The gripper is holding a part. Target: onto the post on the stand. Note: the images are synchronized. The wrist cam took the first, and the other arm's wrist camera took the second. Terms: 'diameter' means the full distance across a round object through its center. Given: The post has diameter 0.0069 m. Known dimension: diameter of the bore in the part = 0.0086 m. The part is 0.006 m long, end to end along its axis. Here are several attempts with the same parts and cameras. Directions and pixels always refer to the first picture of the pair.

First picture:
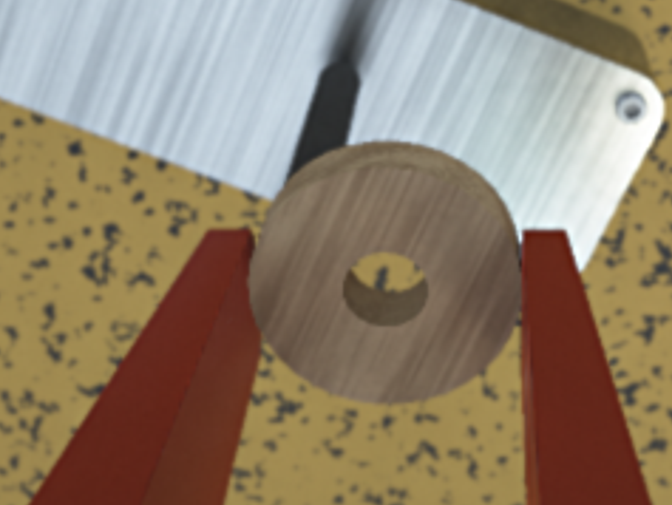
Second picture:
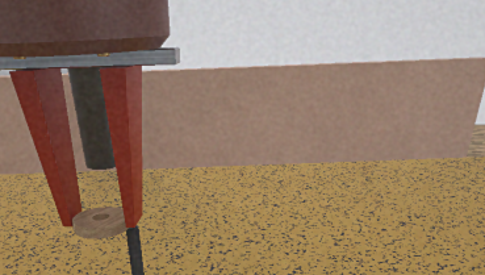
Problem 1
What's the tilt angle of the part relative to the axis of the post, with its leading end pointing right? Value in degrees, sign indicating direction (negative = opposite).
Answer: 0
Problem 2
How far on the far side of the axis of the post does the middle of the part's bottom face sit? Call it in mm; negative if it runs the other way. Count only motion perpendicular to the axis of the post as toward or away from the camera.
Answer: -10.5
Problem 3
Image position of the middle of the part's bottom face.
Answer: (390, 256)

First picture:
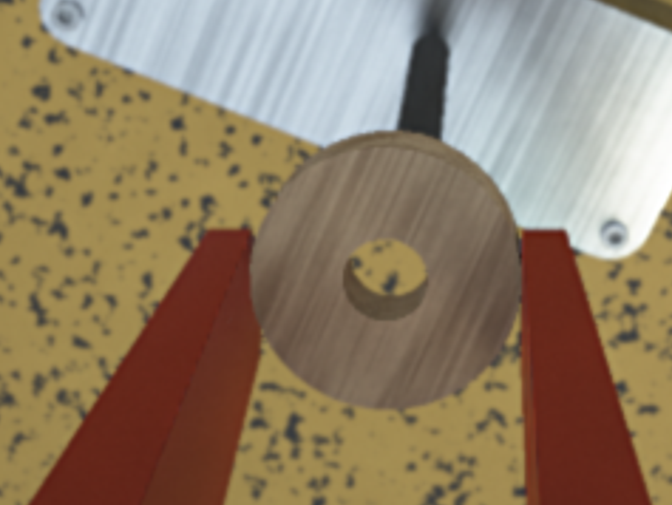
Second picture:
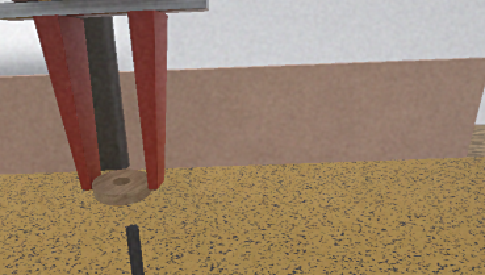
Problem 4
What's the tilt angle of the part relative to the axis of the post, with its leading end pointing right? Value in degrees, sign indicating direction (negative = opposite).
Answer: 2
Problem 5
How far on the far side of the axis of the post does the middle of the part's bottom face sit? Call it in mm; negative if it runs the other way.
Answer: -6.8
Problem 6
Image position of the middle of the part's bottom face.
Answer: (391, 256)

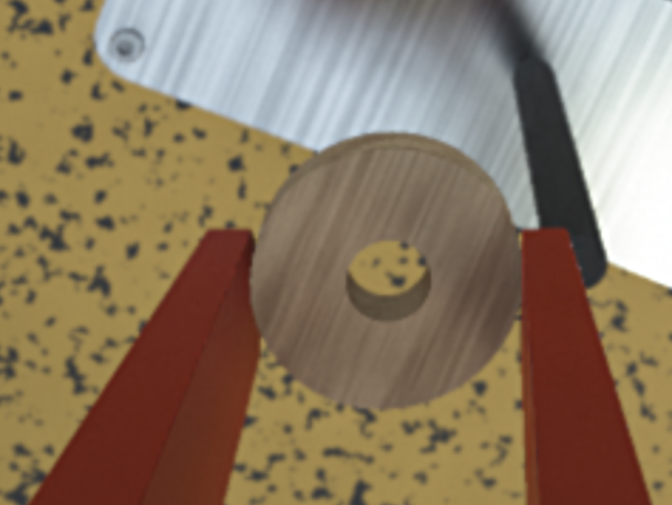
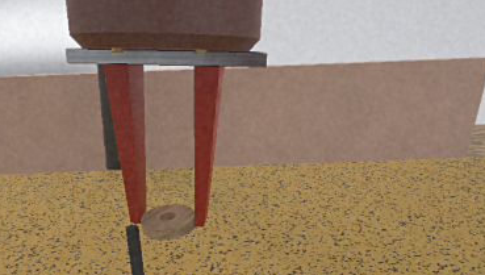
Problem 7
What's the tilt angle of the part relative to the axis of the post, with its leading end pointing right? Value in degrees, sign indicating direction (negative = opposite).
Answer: -4
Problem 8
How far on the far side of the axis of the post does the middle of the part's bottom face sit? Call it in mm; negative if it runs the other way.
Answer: -4.6
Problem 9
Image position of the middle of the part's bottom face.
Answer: (387, 256)

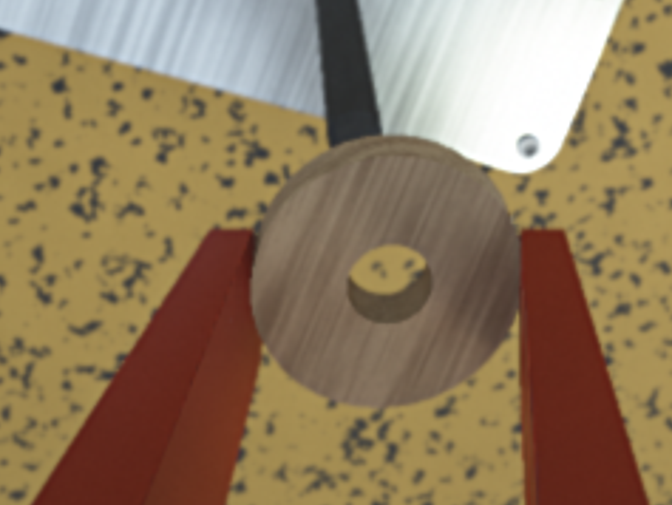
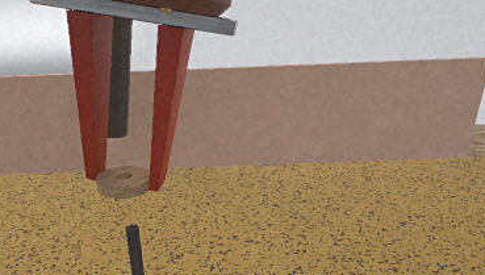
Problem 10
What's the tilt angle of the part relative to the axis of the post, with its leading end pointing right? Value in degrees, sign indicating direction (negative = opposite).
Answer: 1
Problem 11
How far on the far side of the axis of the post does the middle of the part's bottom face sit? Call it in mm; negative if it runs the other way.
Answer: 3.2
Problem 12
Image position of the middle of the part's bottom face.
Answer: (386, 256)

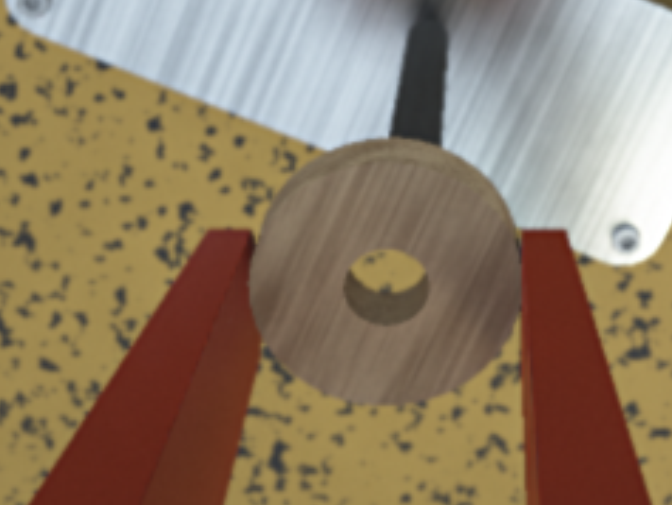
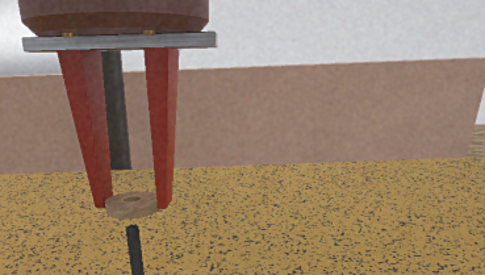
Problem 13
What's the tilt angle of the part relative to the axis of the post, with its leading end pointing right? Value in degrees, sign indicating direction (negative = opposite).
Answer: -2
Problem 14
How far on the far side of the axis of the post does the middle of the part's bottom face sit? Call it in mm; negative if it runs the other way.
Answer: 2.3
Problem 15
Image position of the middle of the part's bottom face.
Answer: (389, 256)

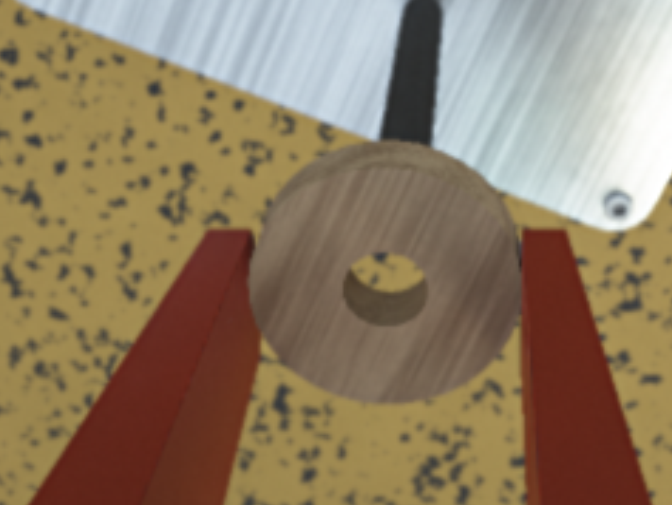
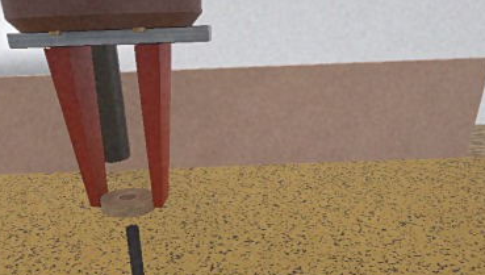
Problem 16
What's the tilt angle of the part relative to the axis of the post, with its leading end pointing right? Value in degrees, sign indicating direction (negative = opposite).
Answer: 0
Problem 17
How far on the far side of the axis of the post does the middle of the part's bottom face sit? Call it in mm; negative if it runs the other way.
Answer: 0.0
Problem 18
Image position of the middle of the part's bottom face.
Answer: (390, 256)
